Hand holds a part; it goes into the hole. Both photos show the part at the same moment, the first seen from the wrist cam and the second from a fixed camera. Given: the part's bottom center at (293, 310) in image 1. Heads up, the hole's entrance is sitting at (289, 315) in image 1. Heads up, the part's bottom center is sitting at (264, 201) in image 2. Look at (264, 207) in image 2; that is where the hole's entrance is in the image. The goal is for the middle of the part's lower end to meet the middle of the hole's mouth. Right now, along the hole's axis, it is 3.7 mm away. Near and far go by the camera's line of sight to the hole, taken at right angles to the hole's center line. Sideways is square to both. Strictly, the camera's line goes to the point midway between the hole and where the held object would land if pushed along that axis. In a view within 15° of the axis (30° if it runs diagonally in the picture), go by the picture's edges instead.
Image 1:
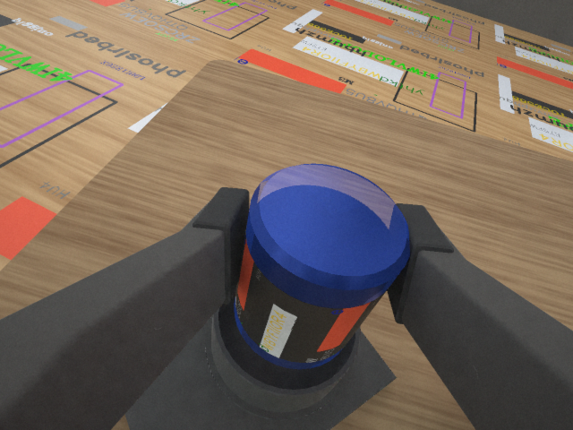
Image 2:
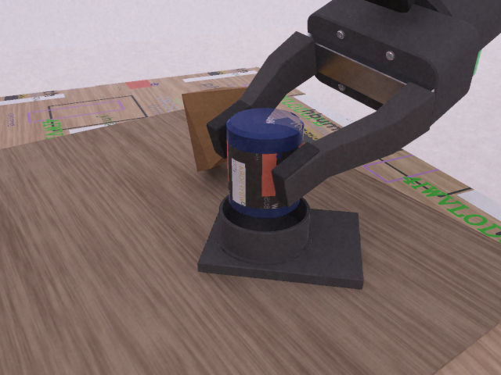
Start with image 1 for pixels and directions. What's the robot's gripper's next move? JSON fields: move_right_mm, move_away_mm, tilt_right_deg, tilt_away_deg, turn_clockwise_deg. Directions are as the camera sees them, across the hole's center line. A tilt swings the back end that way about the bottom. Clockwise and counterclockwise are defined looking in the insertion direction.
{"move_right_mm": -0.7, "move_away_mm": 0.0, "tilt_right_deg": 0, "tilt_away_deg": 0, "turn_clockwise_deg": 0}
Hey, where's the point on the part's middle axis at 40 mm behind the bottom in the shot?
(325, 233)
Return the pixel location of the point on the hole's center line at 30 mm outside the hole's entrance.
(309, 264)
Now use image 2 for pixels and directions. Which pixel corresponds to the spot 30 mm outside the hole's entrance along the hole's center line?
(265, 159)
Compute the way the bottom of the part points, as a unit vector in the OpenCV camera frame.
[0.00, 0.87, 0.50]
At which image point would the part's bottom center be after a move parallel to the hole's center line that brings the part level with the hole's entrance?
(263, 206)
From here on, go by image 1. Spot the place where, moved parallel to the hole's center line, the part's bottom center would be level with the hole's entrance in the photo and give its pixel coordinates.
(290, 315)
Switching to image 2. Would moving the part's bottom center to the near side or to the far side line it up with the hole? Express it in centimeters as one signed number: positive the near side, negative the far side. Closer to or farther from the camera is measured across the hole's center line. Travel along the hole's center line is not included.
0.06
